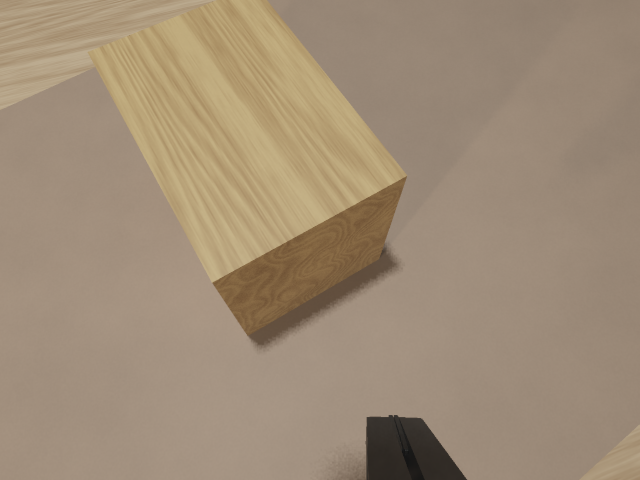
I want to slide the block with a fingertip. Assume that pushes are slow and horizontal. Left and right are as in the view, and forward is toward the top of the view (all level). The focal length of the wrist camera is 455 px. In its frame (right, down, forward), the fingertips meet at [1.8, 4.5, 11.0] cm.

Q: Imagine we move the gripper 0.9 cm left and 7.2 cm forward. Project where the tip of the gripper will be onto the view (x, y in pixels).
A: [348, 171]

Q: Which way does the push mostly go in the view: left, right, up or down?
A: up

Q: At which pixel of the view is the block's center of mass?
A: [251, 168]

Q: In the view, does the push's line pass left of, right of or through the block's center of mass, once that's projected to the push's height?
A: Right of it

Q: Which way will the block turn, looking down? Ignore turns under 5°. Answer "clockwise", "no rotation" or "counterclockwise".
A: counterclockwise
